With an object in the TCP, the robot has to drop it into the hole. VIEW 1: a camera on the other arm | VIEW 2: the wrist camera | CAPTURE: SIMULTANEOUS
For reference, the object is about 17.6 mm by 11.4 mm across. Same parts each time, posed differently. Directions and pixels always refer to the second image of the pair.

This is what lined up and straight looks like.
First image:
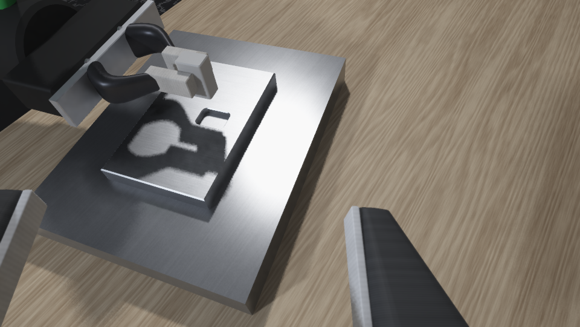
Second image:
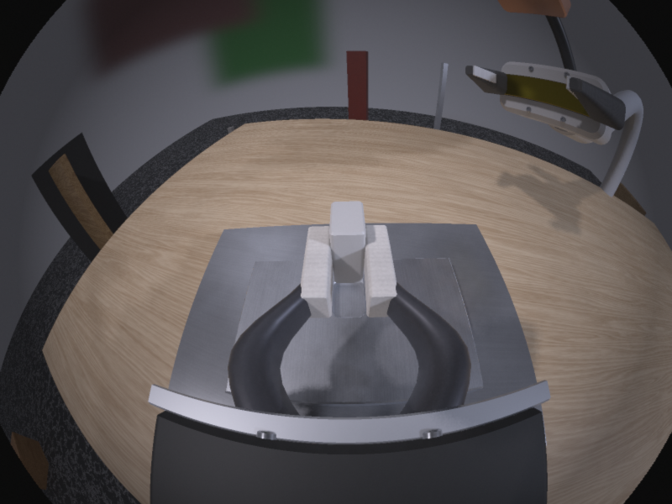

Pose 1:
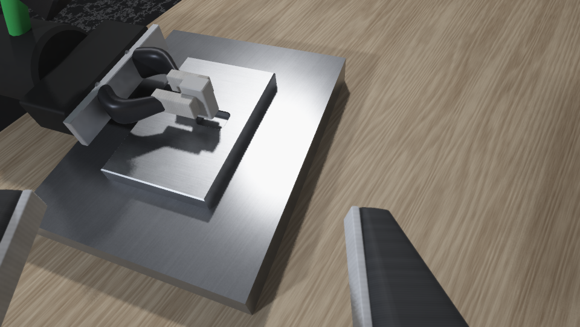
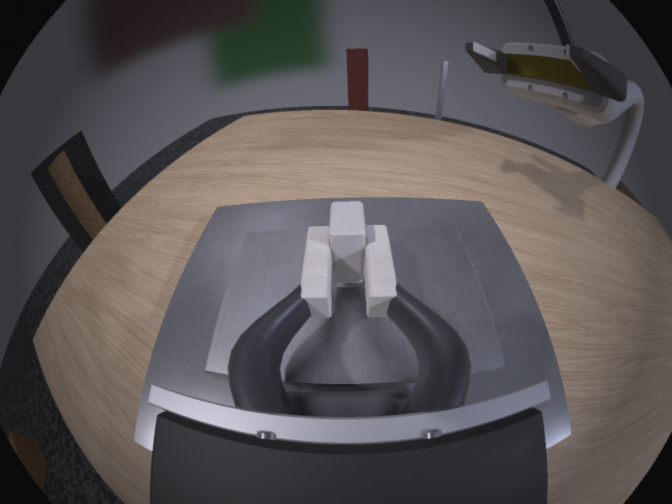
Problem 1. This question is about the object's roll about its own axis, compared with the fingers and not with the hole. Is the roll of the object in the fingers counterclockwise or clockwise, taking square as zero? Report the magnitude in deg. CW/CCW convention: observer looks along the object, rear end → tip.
0°

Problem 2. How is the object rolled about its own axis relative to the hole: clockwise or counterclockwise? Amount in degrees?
0°

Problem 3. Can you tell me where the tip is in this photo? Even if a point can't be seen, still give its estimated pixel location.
(348, 266)

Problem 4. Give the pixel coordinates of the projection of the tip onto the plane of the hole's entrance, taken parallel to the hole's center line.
(348, 273)

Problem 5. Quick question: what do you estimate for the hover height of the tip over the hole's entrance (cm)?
0.49 cm
